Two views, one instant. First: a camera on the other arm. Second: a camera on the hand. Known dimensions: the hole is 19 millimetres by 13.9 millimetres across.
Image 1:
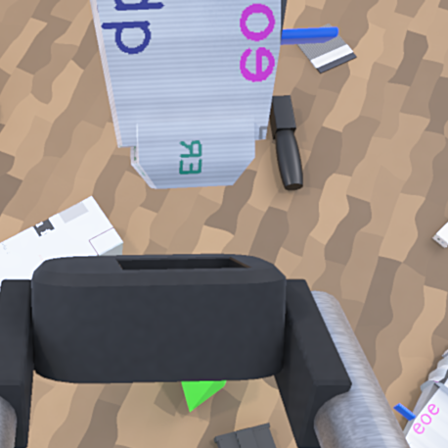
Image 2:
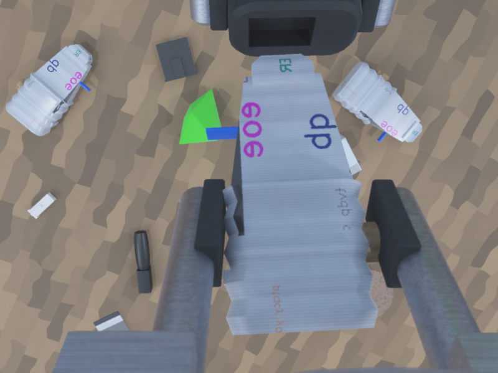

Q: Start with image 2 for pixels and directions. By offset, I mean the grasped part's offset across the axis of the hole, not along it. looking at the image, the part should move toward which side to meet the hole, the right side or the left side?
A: the right side
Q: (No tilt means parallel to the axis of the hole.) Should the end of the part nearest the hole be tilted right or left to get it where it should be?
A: right
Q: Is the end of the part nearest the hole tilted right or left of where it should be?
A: left
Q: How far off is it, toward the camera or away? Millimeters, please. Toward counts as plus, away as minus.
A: +3.3 mm
